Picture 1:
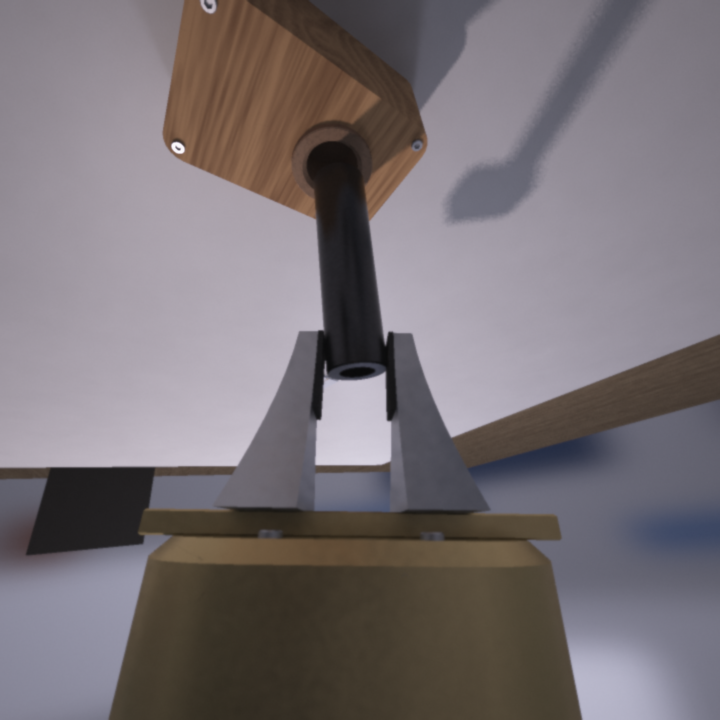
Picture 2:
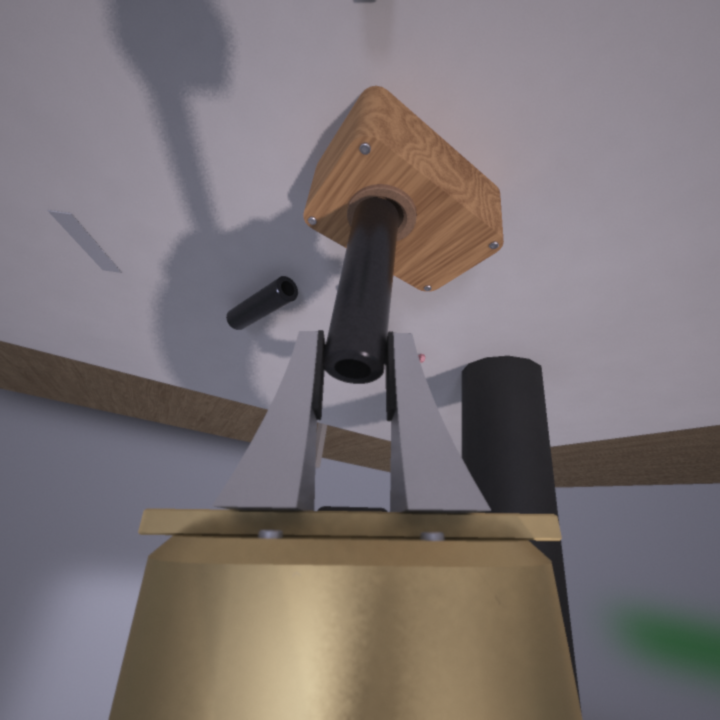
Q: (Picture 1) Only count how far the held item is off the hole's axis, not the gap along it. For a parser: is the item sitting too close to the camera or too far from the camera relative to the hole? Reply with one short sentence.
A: It is too far from the camera.
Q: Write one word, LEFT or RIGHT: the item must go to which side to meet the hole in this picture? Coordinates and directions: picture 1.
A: LEFT
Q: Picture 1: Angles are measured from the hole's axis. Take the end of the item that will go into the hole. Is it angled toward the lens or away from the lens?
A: Toward the lens
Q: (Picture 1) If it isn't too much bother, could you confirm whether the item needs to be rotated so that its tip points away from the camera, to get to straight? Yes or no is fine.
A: Yes
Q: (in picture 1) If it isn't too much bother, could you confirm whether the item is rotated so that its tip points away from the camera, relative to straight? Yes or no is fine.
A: No
